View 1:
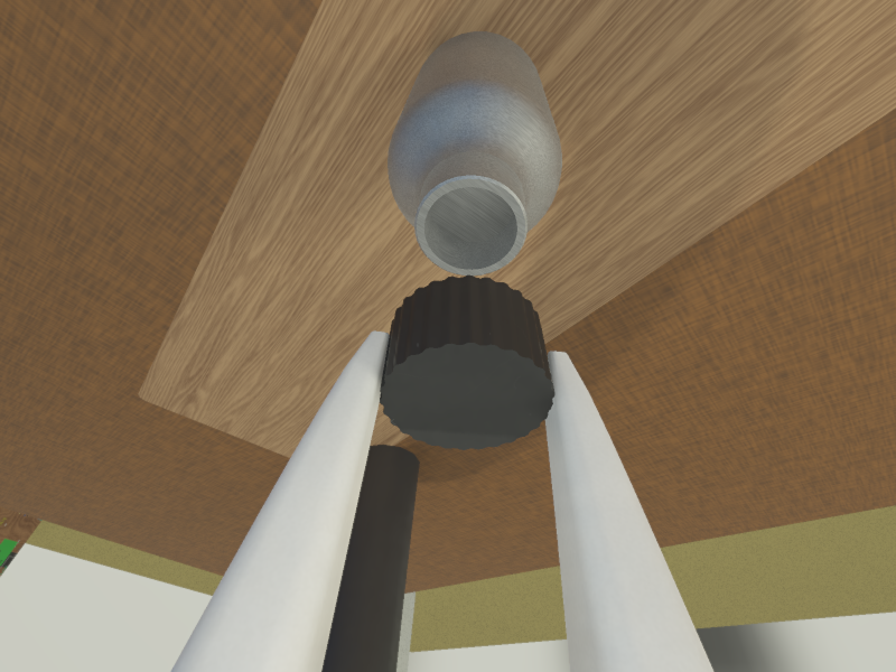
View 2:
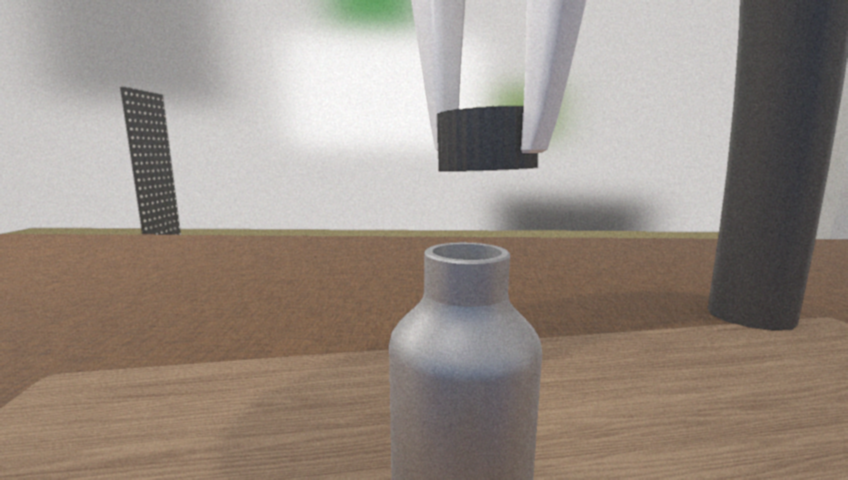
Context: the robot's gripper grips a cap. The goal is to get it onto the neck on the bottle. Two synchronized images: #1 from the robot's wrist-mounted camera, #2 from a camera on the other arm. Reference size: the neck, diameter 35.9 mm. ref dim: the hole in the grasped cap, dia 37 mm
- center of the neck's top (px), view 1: [470, 231]
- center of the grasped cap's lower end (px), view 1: [465, 336]
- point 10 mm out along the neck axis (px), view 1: [469, 249]
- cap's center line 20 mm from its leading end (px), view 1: [466, 392]
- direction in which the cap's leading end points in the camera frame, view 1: [0.02, -0.70, 0.72]
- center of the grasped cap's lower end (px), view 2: [487, 169]
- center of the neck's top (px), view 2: [467, 251]
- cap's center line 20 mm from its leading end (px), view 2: [487, 121]
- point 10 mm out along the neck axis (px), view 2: [467, 227]
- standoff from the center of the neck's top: 33.5 mm
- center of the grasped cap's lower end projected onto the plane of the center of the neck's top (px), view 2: [484, 246]
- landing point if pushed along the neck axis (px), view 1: [469, 266]
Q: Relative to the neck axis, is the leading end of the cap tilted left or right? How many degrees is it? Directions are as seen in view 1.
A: left, 2.7°
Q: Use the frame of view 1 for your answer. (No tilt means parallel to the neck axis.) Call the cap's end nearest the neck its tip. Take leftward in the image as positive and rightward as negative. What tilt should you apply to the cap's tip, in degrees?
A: -2.7°
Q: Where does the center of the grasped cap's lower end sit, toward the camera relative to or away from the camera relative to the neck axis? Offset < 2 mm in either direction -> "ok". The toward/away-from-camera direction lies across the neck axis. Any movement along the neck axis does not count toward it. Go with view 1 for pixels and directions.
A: away
